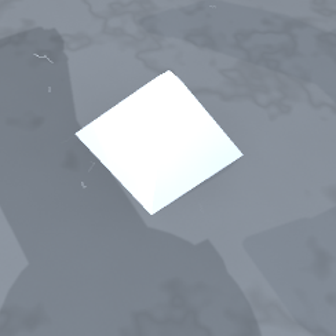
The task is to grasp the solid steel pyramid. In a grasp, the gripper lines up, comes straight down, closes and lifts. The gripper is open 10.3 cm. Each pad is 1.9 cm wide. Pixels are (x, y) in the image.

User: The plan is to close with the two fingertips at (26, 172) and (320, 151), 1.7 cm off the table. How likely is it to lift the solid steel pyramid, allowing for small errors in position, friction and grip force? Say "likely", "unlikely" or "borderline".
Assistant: unlikely
